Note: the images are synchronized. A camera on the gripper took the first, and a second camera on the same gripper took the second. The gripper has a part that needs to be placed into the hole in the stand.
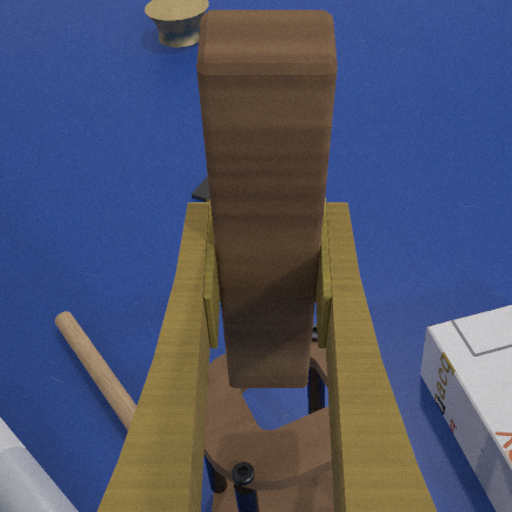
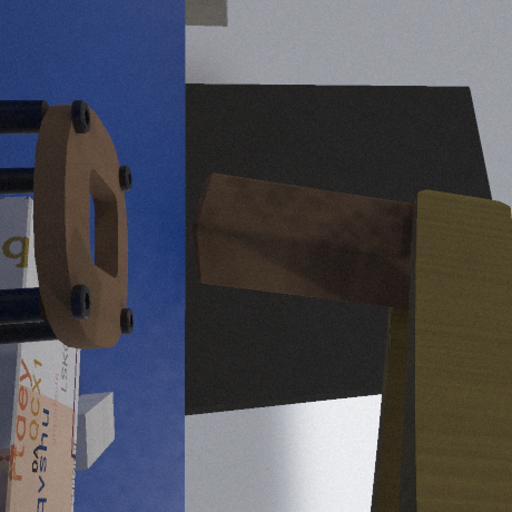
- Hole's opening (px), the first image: [288, 391]
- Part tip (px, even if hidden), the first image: [268, 364]
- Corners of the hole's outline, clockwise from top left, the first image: [235, 383], [310, 352], [342, 400], [262, 434]
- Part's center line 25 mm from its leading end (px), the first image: [268, 305]
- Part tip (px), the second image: [201, 228]
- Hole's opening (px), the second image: [105, 226]
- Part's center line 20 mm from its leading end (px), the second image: [317, 244]
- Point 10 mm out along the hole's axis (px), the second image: [166, 223]
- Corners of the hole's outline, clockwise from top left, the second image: [89, 163], [117, 197], [118, 280], [89, 261]
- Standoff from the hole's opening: 16.5 mm
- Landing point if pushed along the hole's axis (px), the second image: [97, 232]
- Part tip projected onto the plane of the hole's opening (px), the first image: [272, 407]
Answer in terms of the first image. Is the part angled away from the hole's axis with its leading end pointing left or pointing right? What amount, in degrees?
2° left
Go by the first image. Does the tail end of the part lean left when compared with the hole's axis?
No
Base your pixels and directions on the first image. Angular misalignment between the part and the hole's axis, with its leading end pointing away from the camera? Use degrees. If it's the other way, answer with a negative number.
12
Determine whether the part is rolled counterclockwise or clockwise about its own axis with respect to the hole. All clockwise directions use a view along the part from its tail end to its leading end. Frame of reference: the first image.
Clockwise
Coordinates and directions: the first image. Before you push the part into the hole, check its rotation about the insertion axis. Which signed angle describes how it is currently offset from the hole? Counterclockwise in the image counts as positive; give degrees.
-25°
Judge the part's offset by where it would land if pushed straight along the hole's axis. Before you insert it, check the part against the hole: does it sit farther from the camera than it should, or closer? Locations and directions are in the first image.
Closer
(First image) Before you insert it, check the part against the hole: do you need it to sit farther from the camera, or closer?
Farther
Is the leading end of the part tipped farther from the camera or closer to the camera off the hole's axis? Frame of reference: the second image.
Farther
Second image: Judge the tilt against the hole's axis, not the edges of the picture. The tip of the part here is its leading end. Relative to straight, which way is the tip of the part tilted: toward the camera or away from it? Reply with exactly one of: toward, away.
away
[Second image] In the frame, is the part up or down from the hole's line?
It's down from the line in the frame.
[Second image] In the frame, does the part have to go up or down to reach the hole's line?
It has to go up in the frame.
